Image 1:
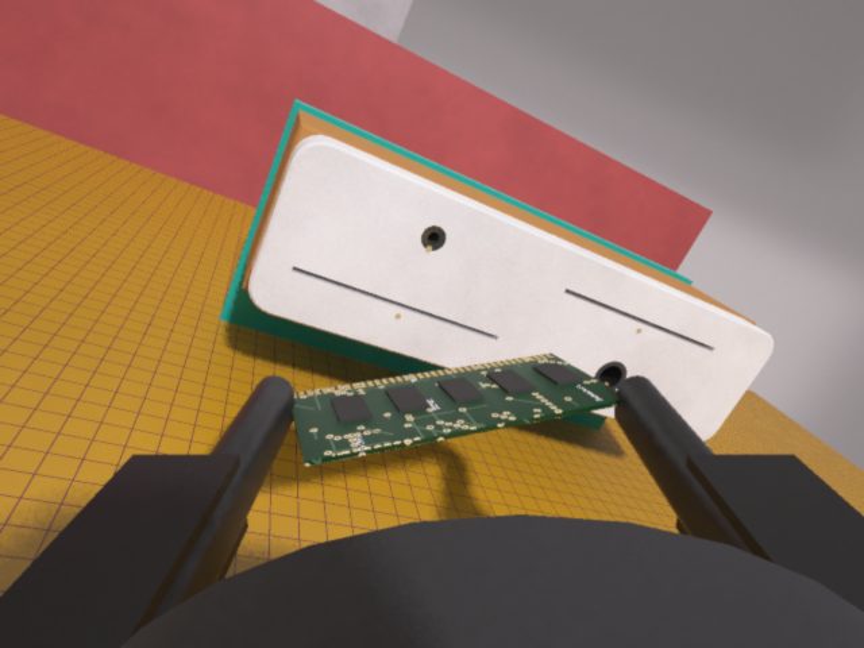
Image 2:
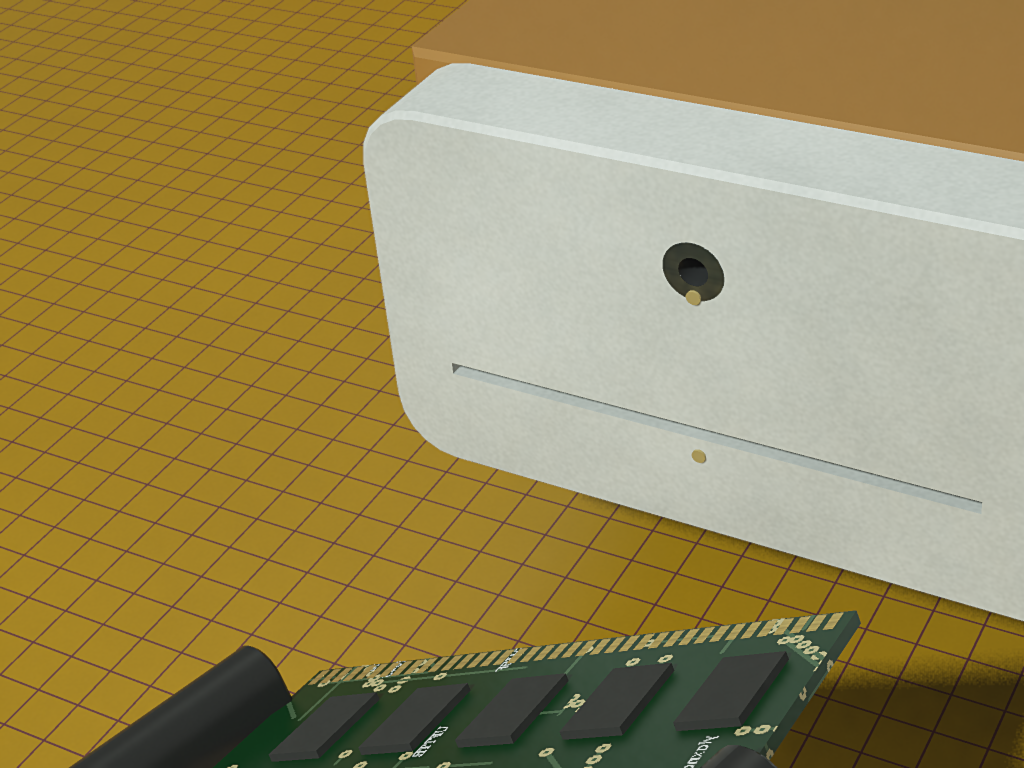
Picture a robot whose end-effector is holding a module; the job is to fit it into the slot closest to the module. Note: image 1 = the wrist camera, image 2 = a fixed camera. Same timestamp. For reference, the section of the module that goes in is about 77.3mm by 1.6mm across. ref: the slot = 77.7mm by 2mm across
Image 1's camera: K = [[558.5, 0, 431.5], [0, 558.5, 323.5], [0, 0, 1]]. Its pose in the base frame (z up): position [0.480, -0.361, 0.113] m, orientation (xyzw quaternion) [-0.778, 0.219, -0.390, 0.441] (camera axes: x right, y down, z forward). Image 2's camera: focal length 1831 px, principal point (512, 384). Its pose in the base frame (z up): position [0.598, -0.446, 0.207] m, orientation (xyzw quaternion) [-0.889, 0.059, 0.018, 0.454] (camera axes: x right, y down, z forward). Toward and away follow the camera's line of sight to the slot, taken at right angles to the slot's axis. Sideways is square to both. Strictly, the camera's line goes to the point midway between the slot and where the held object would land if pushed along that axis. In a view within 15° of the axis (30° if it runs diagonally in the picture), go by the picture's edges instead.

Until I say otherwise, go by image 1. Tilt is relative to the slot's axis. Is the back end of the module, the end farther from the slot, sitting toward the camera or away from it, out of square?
Toward the camera
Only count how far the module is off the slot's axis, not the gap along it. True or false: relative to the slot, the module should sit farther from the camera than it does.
False
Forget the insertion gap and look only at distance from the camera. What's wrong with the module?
Too far from the camera.
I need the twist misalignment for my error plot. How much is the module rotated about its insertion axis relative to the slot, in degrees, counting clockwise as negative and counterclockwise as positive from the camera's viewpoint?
24.3°
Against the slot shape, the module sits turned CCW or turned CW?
CCW
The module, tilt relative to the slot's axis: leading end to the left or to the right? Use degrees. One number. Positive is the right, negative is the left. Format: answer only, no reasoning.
-9.1
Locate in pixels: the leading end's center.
(429, 374)
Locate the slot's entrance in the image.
(402, 306)
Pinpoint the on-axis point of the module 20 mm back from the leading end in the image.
(455, 401)
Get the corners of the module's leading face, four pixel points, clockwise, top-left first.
(294, 392), (546, 353), (545, 358), (295, 397)
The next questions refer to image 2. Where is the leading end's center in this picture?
(564, 648)
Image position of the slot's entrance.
(698, 433)
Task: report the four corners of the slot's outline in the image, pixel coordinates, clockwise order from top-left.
(459, 364), (971, 499), (970, 511), (461, 375)
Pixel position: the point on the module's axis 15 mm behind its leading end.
(504, 714)
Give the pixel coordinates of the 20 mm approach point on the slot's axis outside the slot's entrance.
(632, 522)
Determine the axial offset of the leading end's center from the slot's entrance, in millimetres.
41.3
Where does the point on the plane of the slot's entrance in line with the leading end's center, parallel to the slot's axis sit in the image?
(708, 451)
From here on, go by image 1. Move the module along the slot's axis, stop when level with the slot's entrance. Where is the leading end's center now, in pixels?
(403, 314)
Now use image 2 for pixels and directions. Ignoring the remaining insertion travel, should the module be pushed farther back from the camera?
No.
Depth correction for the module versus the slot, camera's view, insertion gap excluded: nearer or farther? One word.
nearer
